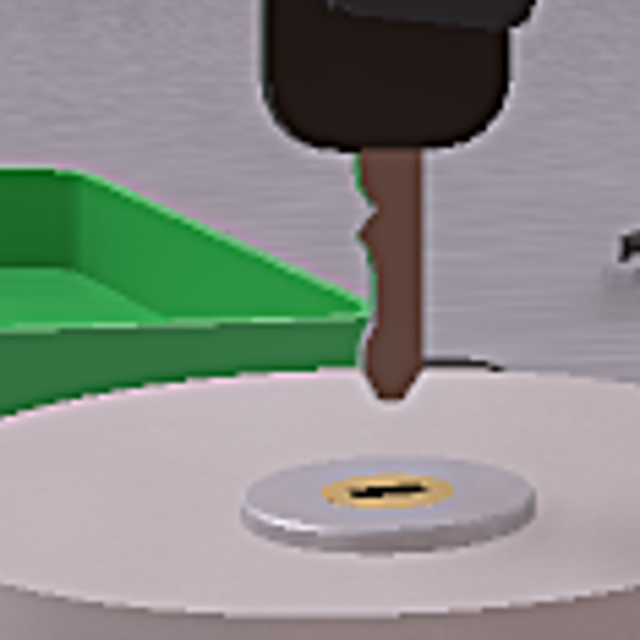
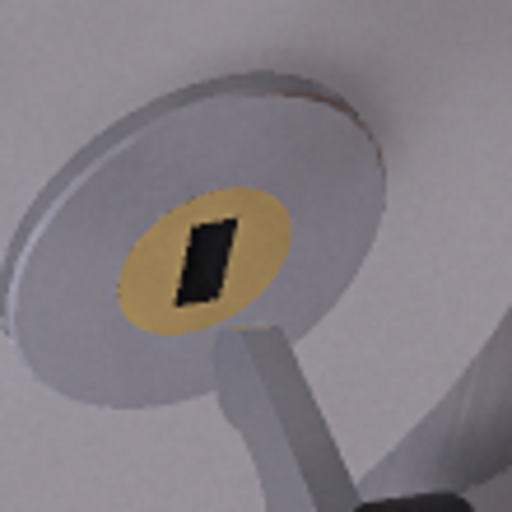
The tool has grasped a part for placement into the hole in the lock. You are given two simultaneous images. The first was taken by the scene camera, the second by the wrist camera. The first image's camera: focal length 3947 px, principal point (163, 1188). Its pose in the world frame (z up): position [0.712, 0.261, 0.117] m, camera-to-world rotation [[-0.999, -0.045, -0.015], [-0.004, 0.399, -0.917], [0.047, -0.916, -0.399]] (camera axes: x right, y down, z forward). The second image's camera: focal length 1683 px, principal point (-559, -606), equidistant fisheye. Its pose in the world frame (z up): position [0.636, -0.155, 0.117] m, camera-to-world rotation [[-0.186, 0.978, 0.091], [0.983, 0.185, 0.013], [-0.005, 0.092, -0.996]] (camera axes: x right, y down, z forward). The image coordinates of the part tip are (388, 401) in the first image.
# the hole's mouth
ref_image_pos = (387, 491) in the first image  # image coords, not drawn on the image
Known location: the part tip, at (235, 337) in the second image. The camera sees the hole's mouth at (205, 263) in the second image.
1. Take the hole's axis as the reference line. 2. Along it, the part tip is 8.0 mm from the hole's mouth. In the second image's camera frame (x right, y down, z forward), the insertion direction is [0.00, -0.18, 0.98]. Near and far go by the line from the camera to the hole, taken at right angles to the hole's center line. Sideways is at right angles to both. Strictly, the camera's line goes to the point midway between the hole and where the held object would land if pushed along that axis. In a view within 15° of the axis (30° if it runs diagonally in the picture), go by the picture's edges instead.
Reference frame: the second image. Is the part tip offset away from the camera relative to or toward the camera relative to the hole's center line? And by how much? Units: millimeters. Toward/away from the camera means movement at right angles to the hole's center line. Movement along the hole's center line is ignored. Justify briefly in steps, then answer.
The second image: leading end at (235, 337), hole at (205, 263)
The first image: leading end at (388, 401), hole at (387, 491)
Let g be the gap along the axis, d the offset away from the second image's camera, and s the offset to the right in the second image
s ≈ -0.8 mm
In the second image it looks 5.1 mm out along the axis: 0.74 g + 0.68 d = 5.1
In the first image it looks 8.1 mm out along the axis: 0.97 g - 0.19 d - 0.17 s = 8.1
Solving: g = 8.0 mm, d = -1.2 mm
=> 1.2 mm toward
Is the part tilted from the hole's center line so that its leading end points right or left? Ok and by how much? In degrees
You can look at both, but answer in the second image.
5° right
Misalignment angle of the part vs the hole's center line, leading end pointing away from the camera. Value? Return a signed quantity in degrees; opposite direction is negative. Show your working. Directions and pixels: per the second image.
If it were straight, the part would be seen about 50° from end-on
It's seen about 45° from end-on
Its back end leans 50 - 45 = 5° toward the camera, so its leading end points away from the camera
=> +5
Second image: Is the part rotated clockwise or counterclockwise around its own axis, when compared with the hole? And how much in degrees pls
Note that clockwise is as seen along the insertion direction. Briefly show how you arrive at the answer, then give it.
Across its leading end, its midline runs from (214, 339) to (255, 335)
Matched to the hole, that would run from (214, 340) to (255, 335)
So it's rolled about 2° clockwise
=> 2° clockwise
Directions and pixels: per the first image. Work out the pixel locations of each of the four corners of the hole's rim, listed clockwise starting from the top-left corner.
(345, 490), (419, 483), (429, 492), (355, 499)
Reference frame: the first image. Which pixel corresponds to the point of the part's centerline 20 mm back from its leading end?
(386, 174)
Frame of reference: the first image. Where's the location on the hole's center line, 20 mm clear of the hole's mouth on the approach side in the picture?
(384, 272)
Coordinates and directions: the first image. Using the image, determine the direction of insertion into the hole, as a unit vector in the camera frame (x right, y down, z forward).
[0.04, 0.91, 0.42]
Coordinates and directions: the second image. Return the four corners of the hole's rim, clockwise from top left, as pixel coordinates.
(191, 225), (238, 216), (219, 298), (172, 307)
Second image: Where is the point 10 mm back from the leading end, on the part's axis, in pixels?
(280, 444)
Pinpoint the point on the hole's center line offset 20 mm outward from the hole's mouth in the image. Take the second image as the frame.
(330, 469)
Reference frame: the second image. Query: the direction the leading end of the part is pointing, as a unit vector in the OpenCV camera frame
[0.12, -0.14, 0.98]
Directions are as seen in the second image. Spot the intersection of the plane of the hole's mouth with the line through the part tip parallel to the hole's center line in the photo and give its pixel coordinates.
(188, 260)
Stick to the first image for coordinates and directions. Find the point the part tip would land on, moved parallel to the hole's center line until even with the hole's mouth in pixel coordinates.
(389, 487)
